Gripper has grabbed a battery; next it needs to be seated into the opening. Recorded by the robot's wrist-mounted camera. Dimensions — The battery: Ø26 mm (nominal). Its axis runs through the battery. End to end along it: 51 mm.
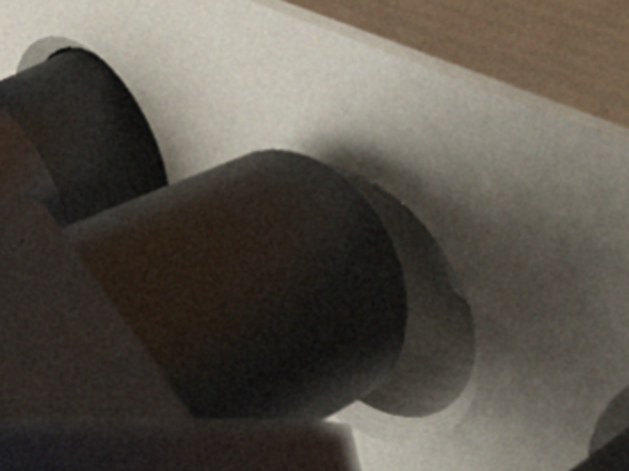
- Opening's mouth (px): [350, 307]
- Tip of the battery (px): [295, 279]
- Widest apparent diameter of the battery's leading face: 269 px
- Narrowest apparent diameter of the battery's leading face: 193 px
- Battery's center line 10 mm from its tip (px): [224, 314]
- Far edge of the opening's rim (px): [283, 344]
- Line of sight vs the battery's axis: 46 degrees
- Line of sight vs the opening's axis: 53 degrees
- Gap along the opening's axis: 0.70 cm
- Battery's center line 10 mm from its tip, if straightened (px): [219, 323]
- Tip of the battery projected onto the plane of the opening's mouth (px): [347, 249]
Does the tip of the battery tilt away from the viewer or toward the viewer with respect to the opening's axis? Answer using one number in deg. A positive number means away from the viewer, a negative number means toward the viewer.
+8
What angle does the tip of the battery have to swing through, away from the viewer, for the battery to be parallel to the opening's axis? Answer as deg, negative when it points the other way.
-8
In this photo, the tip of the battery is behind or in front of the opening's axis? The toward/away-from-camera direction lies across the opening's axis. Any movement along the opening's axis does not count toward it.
In front
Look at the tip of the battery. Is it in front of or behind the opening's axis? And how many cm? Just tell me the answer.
0.42 cm in front
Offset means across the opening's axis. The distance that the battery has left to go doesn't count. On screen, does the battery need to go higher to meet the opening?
No
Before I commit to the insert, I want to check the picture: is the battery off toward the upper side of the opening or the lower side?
It's off toward the upper side in the picture.
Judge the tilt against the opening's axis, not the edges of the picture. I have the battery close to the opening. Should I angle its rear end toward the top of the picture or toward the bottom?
Bottom
